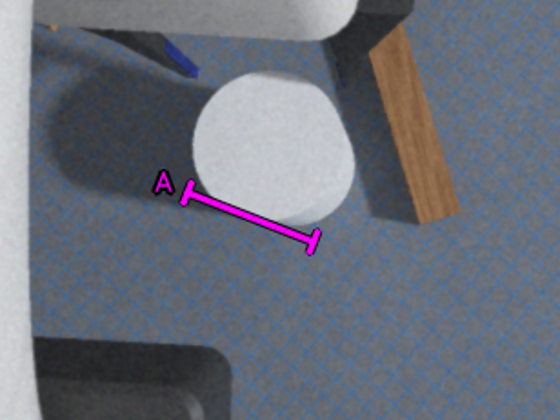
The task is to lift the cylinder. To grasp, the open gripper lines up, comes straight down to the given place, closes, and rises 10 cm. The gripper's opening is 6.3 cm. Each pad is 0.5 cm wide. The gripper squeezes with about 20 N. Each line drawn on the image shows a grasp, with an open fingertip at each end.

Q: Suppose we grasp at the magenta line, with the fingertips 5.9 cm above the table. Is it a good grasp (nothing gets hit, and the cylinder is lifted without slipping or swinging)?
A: No.
